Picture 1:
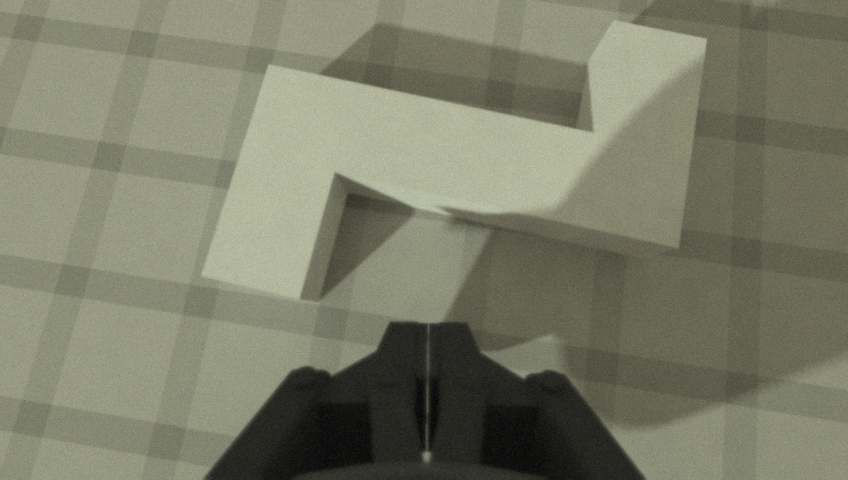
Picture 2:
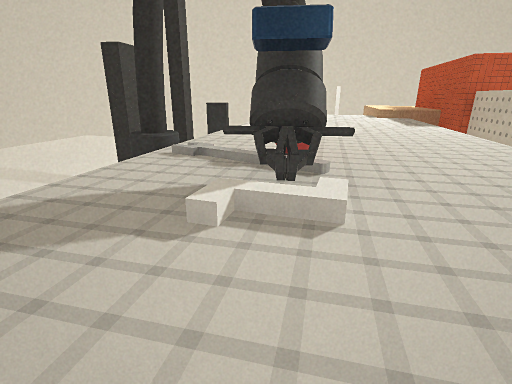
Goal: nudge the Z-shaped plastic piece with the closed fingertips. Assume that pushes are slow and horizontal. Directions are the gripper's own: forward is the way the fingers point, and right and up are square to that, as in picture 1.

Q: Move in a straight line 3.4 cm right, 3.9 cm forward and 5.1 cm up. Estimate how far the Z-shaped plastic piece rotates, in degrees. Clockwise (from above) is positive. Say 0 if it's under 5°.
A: -23
